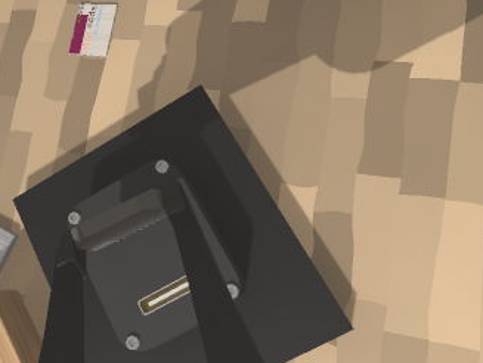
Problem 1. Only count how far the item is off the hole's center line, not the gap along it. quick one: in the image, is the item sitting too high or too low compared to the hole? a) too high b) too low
a
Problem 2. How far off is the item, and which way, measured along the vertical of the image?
27 mm toward the top
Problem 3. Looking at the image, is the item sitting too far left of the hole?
Yes
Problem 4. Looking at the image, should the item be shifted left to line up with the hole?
No
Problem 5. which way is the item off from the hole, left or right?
left
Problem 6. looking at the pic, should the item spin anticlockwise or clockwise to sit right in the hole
anticlockwise
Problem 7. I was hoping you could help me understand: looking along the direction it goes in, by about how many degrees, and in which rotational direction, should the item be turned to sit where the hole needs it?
4.1° counterclockwise
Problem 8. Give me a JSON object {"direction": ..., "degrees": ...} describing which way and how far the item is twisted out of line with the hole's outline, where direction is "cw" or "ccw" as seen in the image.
{"direction": "cw", "degrees": 4.1}
